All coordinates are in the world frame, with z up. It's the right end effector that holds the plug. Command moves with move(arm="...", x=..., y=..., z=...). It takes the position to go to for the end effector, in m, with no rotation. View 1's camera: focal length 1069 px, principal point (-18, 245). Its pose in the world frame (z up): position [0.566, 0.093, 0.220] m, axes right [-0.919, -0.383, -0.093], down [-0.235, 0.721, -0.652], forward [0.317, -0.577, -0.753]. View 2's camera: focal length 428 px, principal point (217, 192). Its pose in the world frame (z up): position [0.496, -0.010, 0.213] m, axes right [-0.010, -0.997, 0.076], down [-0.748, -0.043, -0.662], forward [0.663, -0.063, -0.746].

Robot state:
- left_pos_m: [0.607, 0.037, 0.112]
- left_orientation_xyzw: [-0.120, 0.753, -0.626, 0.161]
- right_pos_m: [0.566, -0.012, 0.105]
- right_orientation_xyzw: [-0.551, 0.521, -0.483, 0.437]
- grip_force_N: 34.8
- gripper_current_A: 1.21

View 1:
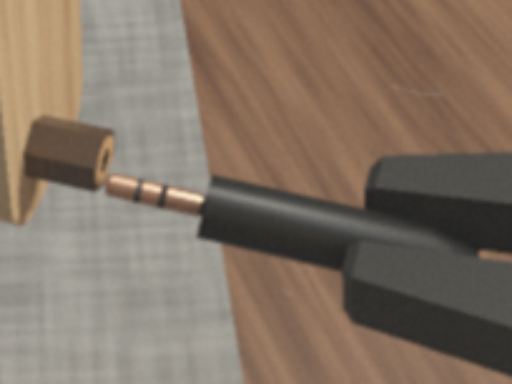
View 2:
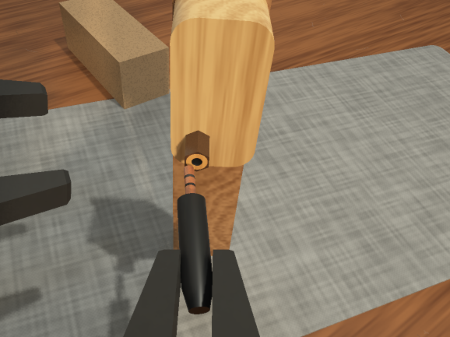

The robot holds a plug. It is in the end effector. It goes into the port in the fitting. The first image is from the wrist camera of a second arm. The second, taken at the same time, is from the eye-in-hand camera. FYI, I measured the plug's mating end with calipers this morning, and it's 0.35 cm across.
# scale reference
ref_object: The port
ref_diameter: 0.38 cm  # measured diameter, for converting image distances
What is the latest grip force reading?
34.8 N

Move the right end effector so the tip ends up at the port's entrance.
move(arm="right", x=0.567, y=-0.015, z=0.107)
